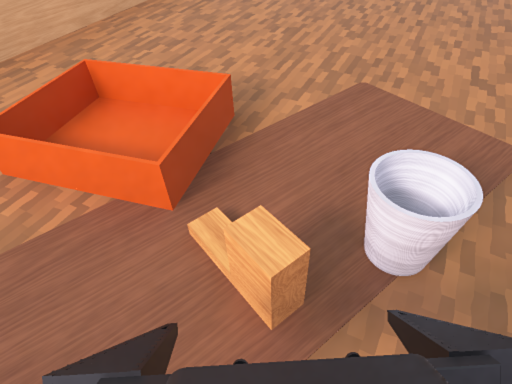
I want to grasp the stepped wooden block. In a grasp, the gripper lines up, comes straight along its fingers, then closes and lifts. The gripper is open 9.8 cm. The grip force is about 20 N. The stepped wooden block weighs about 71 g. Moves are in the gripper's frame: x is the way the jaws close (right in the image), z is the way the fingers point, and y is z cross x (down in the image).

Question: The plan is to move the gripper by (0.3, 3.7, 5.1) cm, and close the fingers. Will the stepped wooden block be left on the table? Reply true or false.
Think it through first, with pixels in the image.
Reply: Open fingertips: (204, 345) and (360, 336)
Their height above the table: 1.5 cm
Way in: clear.
Between the pads: nothing. They close 1.7 cm short of it.
Answer: true

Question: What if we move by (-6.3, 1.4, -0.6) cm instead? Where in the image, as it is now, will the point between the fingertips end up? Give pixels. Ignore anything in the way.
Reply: (145, 366)

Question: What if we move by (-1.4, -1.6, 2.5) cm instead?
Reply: (251, 273)

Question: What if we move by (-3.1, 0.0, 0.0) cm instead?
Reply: (216, 325)

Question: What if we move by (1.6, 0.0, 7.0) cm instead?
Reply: (296, 272)

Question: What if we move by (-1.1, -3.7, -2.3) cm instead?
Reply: (256, 258)

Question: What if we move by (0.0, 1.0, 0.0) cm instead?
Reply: (283, 342)

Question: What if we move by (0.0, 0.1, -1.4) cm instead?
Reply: (285, 337)

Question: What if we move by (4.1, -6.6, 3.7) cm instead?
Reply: (344, 174)
